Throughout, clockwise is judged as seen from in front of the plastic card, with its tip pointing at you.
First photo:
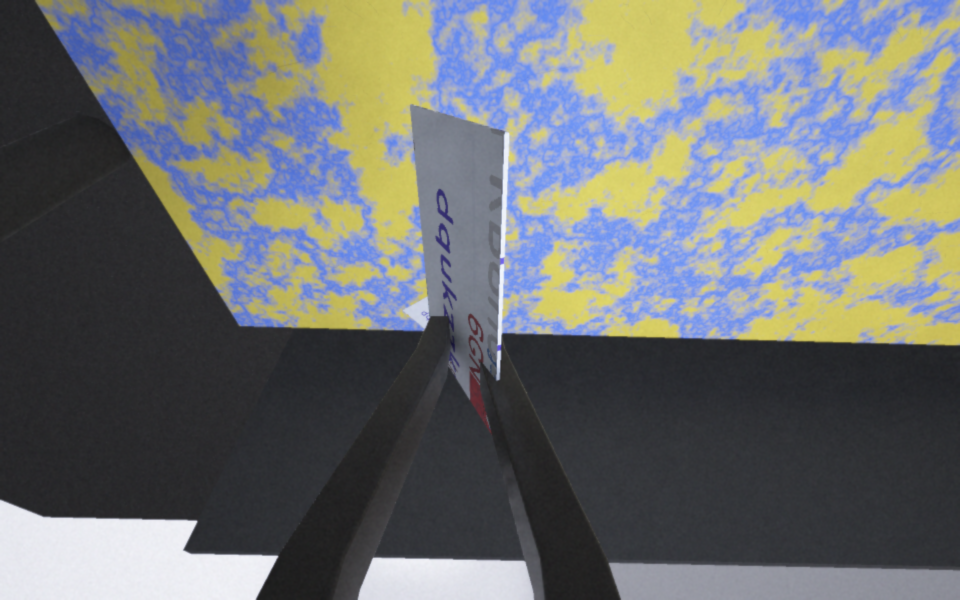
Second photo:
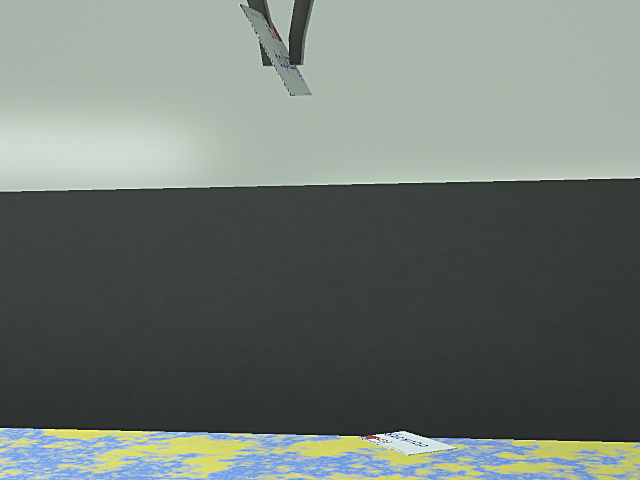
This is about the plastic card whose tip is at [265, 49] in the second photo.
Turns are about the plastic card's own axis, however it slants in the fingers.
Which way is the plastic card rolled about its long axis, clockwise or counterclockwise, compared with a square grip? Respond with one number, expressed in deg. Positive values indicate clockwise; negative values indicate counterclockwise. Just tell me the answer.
-28
